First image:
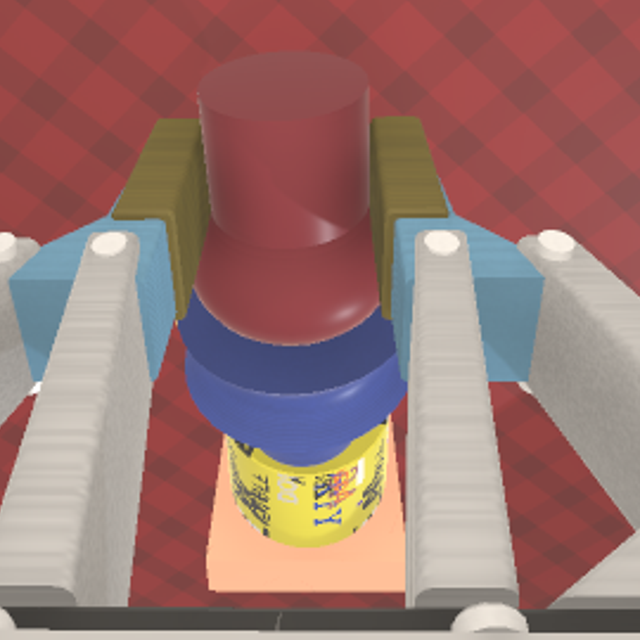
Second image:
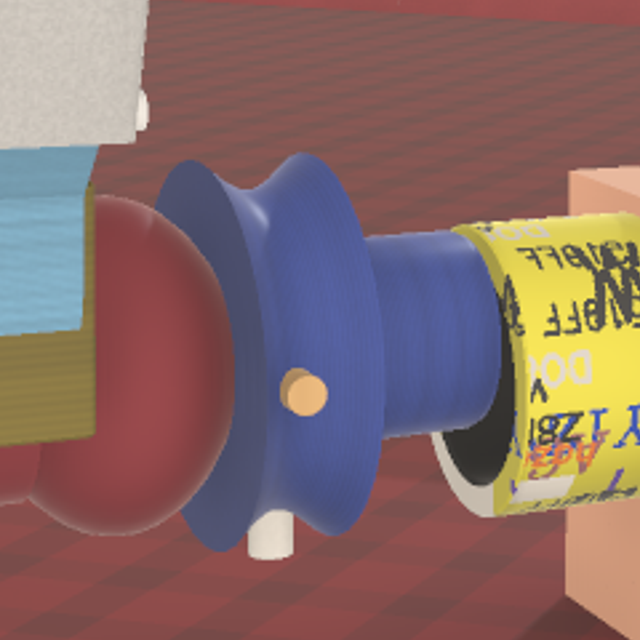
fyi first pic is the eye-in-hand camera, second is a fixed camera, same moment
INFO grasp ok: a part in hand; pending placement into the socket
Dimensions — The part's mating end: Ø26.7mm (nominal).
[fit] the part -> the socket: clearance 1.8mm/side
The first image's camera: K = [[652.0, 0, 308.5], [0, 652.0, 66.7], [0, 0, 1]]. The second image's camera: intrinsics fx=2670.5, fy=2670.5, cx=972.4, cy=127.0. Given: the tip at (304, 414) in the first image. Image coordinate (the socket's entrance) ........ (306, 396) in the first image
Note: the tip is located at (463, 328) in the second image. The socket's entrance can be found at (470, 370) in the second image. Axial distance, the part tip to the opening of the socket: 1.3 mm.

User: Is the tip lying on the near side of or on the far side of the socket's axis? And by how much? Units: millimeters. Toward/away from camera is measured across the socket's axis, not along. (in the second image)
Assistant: 1.9 mm to the near side

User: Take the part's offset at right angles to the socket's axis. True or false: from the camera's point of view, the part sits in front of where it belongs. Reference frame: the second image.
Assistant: True

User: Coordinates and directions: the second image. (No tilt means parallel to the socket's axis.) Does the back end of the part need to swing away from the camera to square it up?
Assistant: Yes

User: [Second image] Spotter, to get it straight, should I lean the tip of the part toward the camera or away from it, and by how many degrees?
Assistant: Toward the camera, 2°

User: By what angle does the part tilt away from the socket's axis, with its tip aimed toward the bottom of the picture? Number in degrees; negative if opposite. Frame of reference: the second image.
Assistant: 0
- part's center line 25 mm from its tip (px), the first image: (298, 332)
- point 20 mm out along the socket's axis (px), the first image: (305, 333)
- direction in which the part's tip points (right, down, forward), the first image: [0.04, 0.92, 0.38]
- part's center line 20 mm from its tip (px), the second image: (319, 343)
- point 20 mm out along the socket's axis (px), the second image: (326, 385)
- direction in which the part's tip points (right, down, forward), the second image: [0.83, -0.06, 0.55]
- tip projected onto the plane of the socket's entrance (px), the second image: (472, 327)
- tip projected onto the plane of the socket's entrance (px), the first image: (304, 418)
